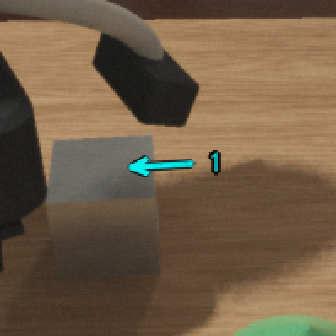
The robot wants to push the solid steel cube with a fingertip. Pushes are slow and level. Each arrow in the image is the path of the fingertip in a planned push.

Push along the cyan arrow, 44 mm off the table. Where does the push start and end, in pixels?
From (191, 163) to (132, 167)

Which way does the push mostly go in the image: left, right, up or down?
left

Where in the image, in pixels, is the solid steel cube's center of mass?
(106, 206)

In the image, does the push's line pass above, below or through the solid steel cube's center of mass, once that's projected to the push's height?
Above it

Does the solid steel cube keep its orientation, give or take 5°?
No
